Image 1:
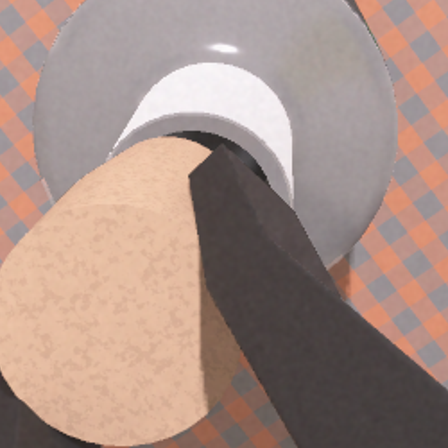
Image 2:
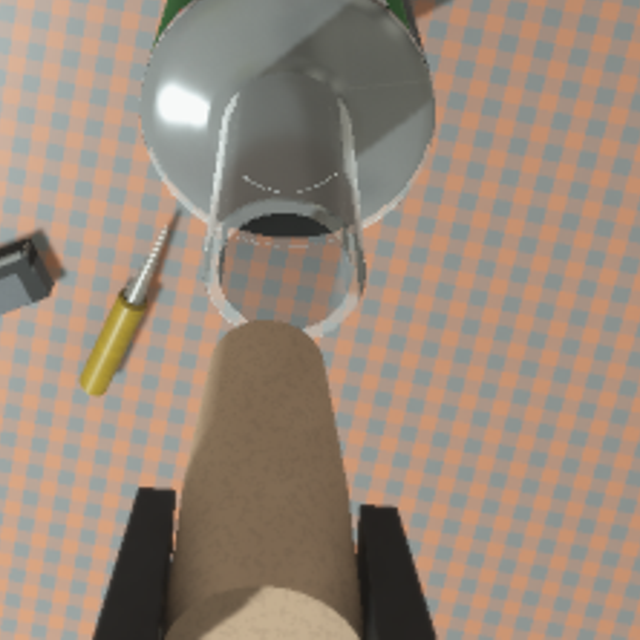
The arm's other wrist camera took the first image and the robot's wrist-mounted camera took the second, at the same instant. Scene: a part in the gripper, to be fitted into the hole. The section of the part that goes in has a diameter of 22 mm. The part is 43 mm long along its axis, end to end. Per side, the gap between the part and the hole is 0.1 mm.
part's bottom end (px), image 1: x=169, y=206
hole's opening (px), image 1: x=192, y=210
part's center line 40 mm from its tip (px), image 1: x=118, y=318
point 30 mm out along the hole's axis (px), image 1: x=173, y=280
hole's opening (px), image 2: x=284, y=272
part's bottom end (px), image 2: x=267, y=369
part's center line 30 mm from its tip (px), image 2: x=264, y=561
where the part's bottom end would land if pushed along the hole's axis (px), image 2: x=269, y=296
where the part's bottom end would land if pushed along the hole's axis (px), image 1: x=179, y=175
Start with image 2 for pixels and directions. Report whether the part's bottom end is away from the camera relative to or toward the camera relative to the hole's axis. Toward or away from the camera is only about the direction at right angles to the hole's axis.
away
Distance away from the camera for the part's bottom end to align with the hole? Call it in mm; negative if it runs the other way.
-4.6
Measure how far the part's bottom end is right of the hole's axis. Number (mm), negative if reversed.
-2.3
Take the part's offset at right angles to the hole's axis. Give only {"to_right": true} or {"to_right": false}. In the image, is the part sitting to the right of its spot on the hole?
{"to_right": false}
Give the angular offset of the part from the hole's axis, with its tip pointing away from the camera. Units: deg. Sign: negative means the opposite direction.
-1
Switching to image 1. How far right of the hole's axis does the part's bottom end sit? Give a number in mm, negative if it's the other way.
-3.1
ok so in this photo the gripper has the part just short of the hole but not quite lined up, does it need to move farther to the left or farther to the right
farther to the right
